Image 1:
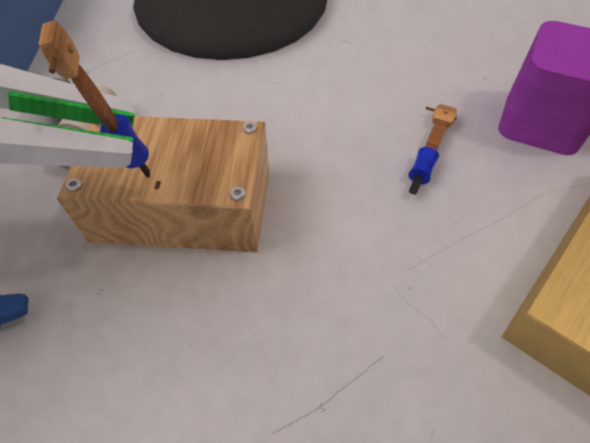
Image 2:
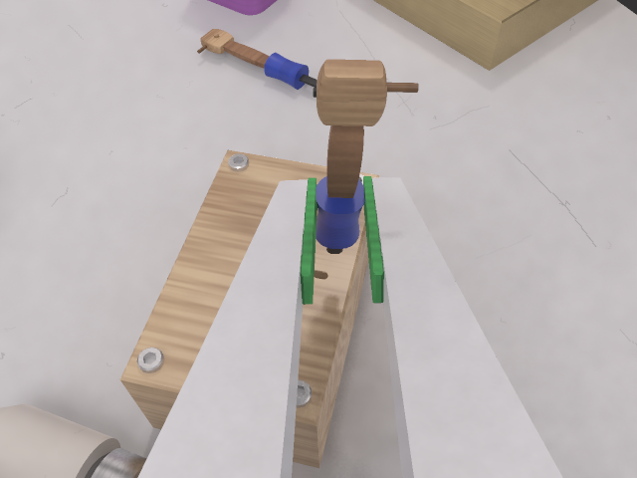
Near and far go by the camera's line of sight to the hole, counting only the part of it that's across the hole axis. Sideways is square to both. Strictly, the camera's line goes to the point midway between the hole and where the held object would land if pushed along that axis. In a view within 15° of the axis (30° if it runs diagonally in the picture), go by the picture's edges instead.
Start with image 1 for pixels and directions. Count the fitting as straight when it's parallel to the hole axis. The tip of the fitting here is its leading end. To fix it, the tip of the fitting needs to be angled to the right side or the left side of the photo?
It needs to be angled to the left side.
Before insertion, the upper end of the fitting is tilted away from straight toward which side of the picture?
Left
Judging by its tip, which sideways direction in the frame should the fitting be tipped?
Left
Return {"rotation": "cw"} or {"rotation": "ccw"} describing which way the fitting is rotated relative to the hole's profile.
{"rotation": "ccw"}
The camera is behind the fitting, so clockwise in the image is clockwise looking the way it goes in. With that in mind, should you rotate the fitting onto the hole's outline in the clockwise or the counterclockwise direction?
Rotate it in the clockwise direction.
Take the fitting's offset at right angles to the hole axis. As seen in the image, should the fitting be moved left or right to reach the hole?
Right
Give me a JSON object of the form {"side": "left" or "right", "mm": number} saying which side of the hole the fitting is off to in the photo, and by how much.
{"side": "left", "mm": 1.5}
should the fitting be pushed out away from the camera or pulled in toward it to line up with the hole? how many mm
pushed out away from the camera, 3.5 mm
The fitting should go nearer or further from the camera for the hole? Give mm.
Further, 3.5 mm.
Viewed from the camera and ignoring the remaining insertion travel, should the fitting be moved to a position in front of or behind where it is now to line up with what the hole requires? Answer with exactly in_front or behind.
behind
